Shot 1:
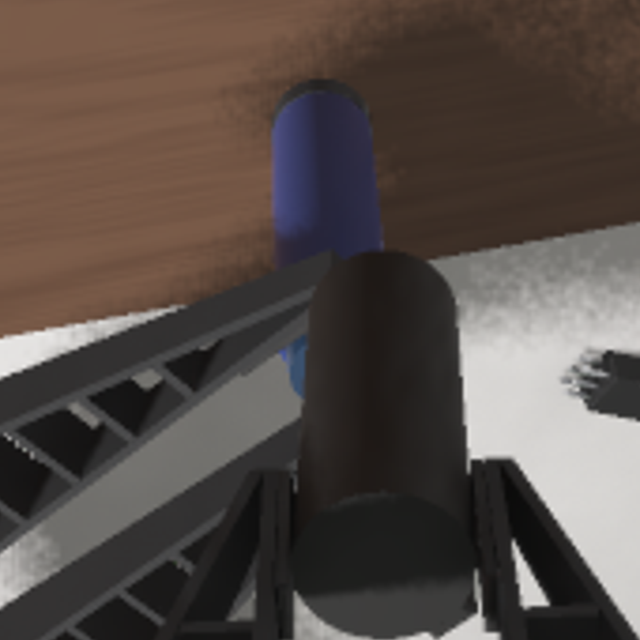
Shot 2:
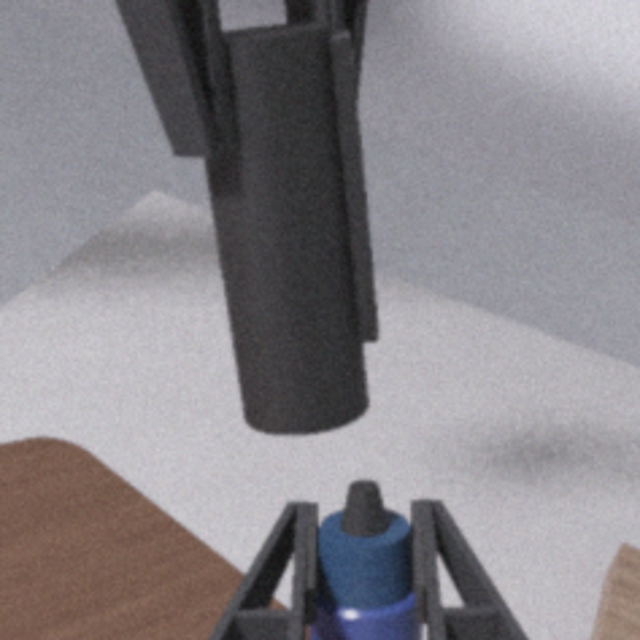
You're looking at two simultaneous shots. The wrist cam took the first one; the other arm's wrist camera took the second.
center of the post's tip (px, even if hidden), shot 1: (337, 399)
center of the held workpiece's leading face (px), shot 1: (382, 316)
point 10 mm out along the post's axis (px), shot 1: (340, 446)
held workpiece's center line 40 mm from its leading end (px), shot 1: (383, 509)
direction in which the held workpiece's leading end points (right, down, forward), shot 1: [0.03, -0.59, 0.81]
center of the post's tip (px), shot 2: (364, 485)
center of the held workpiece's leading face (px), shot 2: (307, 412)
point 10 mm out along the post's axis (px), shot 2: (362, 414)
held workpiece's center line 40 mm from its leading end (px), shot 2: (268, 114)
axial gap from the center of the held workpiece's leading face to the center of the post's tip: 4.7 mm
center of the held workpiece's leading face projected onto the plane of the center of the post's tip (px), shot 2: (308, 443)
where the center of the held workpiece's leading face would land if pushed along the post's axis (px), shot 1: (380, 294)
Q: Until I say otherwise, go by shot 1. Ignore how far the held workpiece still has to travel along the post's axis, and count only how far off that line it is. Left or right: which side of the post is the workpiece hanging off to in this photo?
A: right
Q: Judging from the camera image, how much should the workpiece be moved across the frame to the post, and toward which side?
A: 6.4 mm toward the left
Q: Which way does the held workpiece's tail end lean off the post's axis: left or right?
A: left
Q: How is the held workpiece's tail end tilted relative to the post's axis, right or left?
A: left
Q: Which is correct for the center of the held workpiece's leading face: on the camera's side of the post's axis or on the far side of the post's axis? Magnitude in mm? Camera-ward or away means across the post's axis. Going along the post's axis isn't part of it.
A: camera's side, 15.0 mm
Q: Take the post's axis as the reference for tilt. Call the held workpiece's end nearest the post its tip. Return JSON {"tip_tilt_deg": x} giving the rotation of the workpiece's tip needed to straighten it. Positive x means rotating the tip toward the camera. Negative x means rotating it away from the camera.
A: {"tip_tilt_deg": 4}
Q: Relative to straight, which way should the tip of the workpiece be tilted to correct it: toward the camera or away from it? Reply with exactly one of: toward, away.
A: toward
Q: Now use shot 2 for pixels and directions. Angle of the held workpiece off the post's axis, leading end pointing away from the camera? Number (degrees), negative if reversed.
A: 0
